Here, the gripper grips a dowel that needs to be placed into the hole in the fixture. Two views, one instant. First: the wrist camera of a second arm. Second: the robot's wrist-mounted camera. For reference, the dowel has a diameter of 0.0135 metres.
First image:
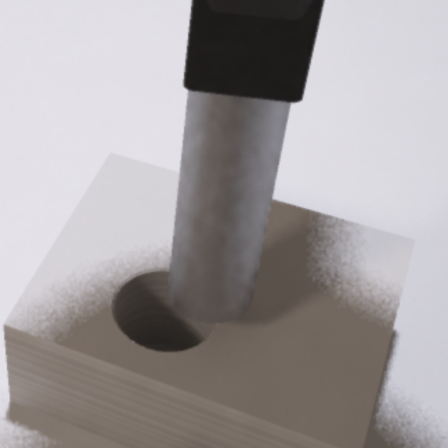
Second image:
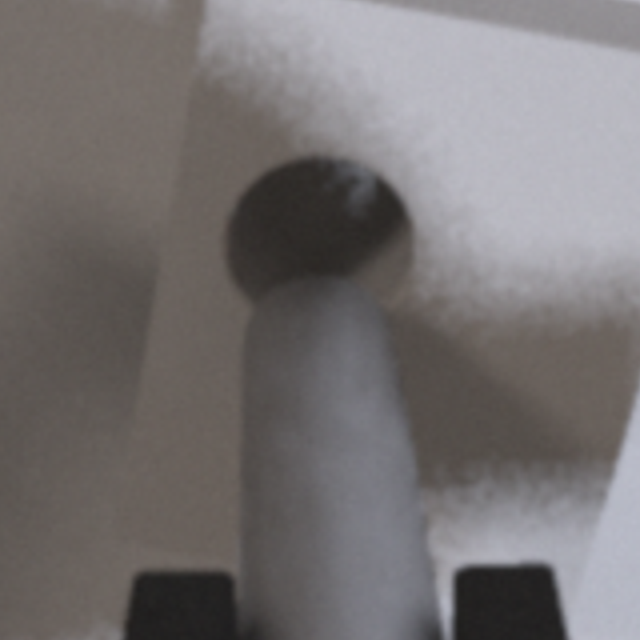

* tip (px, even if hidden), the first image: (209, 296)
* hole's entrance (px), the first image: (165, 308)
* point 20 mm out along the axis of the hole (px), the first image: (174, 225)
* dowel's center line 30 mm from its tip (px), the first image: (230, 152)
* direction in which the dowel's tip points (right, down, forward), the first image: [0.03, 0.73, 0.68]
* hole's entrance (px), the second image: (320, 247)
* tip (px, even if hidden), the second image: (318, 339)
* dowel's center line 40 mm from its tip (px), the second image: (336, 578)
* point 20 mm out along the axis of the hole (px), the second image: (320, 340)
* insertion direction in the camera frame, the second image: [0.04, -0.28, 0.96]
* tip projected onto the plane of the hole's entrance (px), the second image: (318, 315)
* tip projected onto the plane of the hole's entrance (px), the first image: (205, 316)
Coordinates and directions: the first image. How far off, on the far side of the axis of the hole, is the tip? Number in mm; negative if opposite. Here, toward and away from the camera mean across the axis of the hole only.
-0.5
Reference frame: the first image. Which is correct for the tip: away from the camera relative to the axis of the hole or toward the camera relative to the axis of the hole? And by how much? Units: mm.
toward, 0.5 mm
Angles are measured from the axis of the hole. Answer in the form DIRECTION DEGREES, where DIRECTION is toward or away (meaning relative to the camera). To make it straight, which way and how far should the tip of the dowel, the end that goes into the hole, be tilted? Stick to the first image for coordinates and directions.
away 2
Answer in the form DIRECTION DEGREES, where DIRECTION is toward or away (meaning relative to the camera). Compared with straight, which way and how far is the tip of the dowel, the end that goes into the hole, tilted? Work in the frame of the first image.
toward 2
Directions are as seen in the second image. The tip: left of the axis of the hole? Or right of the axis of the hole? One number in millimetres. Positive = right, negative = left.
-0.2
